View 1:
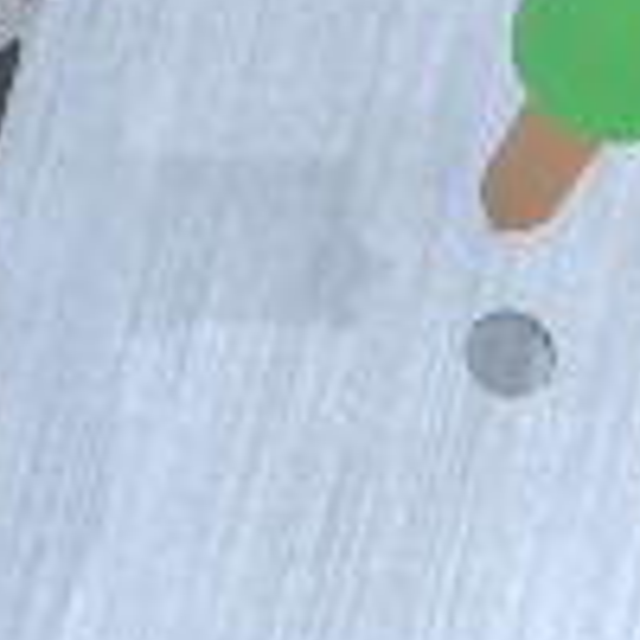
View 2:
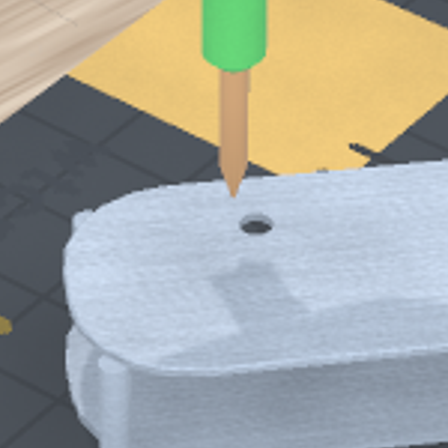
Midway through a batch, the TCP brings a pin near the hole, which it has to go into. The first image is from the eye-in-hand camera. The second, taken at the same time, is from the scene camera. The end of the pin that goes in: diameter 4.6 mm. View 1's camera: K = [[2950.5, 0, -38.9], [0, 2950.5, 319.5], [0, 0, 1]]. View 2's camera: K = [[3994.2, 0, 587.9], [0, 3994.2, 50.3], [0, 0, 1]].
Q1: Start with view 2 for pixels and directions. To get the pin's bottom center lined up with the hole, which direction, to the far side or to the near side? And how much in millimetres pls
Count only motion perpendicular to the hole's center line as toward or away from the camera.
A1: 4.2 mm to the far side
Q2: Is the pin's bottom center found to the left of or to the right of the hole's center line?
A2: left
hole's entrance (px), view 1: (509, 354)
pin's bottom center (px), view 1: (496, 228)
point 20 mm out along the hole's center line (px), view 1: (584, 256)
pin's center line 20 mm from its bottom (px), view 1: (572, 109)
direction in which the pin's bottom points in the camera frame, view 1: [-0.02, 0.28, 0.96]
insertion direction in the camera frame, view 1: [-0.02, 0.28, 0.96]
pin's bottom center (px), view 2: (233, 196)
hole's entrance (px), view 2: (256, 224)
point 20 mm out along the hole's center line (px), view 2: (256, 126)
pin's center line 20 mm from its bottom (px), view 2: (233, 96)
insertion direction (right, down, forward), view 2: [-0.06, 0.80, 0.60]
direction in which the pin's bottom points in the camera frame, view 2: [-0.06, 0.80, 0.60]
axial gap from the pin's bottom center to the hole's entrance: 9.2 mm
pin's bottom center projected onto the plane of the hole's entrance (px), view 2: (233, 241)
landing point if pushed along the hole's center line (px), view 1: (466, 274)
